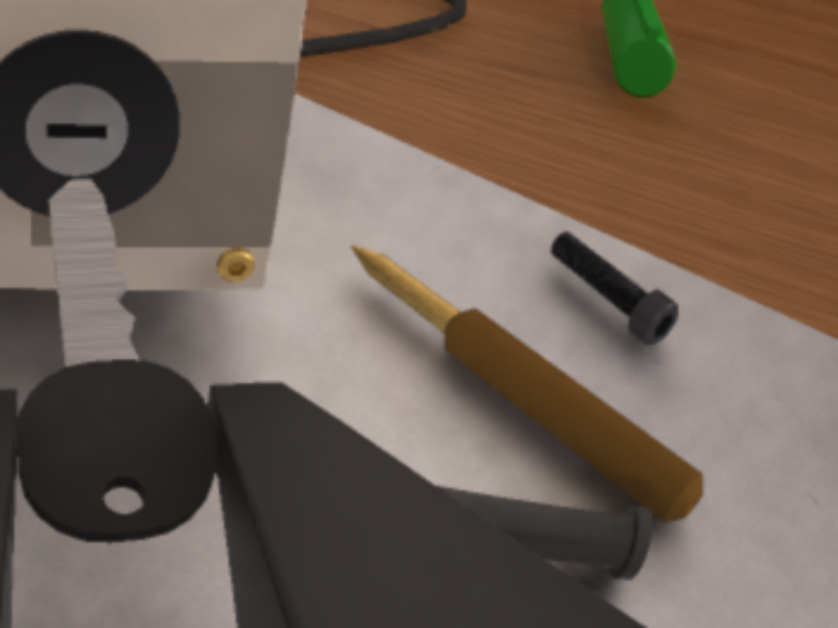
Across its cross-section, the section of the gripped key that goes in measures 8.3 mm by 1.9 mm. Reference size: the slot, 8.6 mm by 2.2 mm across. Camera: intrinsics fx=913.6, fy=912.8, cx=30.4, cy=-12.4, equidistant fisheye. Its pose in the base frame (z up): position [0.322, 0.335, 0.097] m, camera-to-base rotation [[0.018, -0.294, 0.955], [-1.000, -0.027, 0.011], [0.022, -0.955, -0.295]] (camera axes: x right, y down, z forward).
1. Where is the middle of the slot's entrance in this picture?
(76, 131)
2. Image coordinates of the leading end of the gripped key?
(80, 184)
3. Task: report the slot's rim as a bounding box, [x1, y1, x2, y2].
[46, 123, 107, 138]
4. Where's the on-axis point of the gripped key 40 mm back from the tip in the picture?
(120, 479)
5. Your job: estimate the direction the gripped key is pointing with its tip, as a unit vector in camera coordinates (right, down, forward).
[-0.06, -0.58, 0.82]
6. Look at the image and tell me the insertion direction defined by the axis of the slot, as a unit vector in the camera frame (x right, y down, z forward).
[0.02, -0.29, 0.96]
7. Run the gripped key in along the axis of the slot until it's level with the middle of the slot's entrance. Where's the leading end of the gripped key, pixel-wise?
(76, 131)
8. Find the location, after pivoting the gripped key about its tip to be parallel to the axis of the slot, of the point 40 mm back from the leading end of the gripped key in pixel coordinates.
(93, 404)
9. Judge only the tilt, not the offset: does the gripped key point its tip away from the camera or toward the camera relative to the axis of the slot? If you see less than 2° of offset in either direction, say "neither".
toward
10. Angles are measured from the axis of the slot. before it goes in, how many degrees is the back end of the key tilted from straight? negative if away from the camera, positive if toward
-18°
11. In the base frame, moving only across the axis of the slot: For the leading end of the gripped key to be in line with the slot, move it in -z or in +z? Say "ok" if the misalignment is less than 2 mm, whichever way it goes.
ok
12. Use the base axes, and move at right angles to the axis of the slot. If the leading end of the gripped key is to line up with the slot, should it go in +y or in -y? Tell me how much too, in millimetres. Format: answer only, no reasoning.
0.0 mm
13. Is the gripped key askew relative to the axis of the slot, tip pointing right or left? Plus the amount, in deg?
left, 3°
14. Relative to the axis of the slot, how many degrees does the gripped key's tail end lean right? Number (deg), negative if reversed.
3
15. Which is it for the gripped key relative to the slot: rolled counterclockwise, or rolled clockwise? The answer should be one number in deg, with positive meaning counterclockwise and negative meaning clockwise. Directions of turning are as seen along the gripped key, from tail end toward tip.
2
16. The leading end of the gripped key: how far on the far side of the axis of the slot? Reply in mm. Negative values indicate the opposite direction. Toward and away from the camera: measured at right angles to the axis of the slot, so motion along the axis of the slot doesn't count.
0.1
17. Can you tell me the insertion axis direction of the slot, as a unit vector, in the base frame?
[1.00, 0.00, 0.00]
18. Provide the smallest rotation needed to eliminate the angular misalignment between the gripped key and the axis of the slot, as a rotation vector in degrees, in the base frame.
[0, 18, -5]
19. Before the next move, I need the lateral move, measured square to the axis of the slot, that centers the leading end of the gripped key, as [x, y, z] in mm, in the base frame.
[0.0, 0.0, 0.1]
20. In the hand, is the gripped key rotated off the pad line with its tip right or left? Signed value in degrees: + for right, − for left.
-4
